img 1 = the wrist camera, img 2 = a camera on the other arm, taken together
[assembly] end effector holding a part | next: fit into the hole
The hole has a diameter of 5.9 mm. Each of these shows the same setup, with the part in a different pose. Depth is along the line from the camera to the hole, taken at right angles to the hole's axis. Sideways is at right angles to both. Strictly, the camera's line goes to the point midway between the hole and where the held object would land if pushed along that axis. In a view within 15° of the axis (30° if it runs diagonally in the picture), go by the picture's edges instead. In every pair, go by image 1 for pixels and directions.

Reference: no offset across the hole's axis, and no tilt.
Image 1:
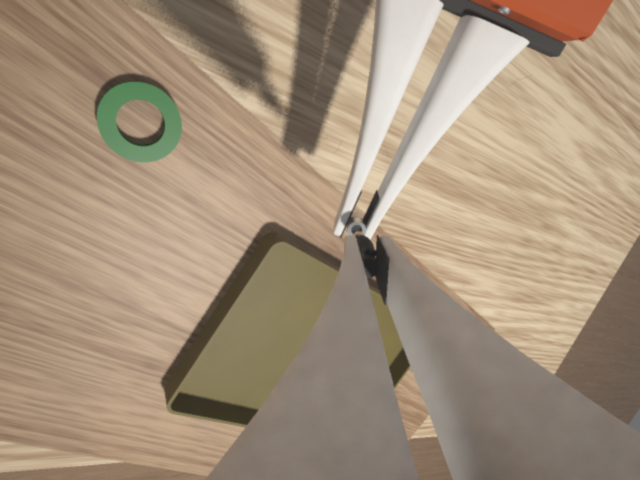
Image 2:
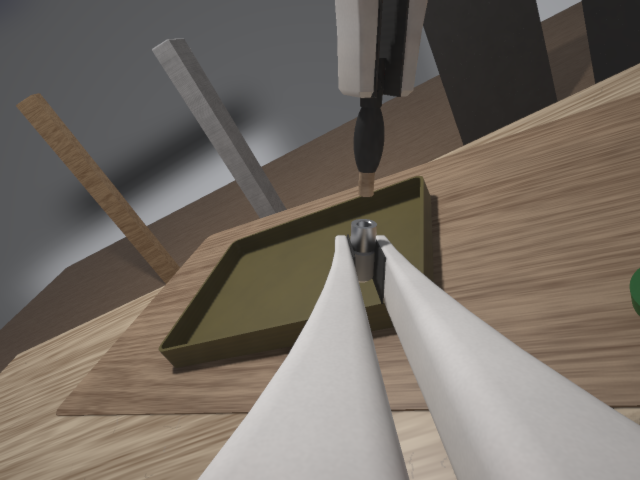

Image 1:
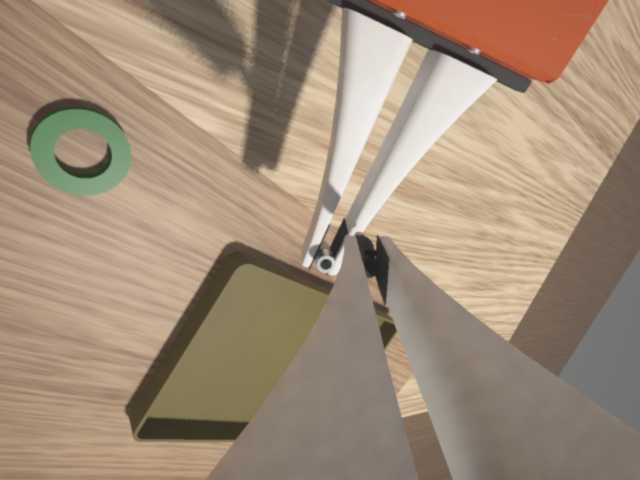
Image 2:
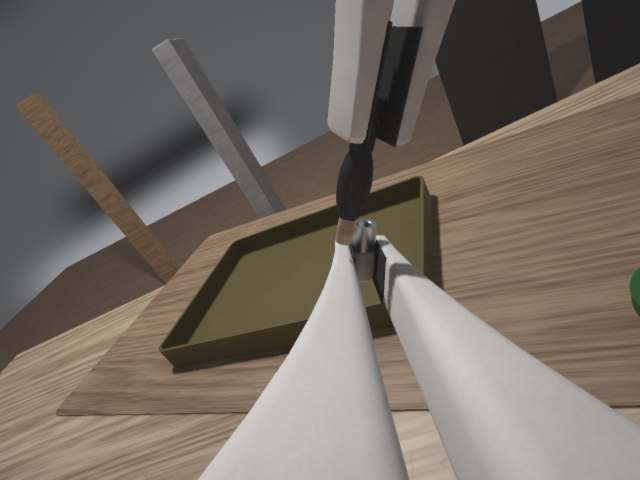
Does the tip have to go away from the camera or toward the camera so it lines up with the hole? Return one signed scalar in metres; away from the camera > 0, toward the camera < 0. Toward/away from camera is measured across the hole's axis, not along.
0.0088

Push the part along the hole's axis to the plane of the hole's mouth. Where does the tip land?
[357, 234]

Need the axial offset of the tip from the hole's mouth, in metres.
0.0023 m

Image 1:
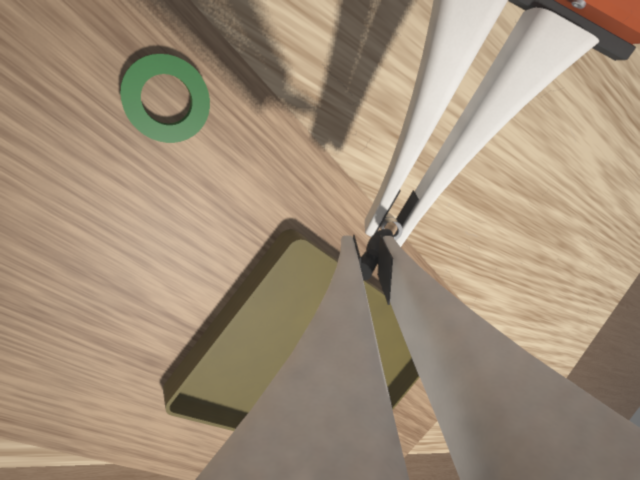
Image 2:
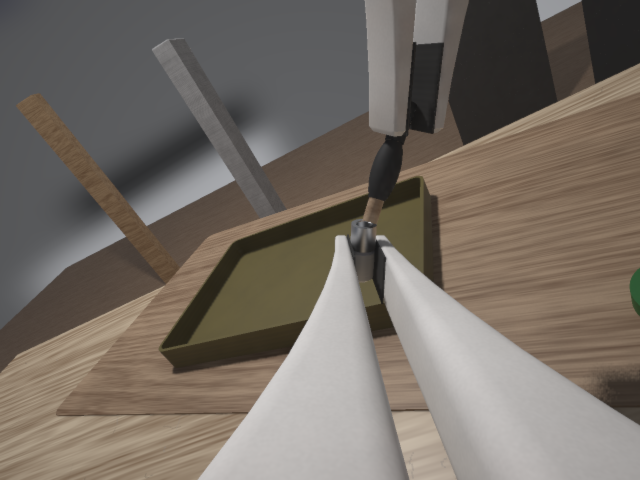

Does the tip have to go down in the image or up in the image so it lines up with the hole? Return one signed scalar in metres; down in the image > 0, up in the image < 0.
0.0024

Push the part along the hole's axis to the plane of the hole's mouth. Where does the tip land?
[391, 226]

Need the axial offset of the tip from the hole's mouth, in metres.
0.0013 m
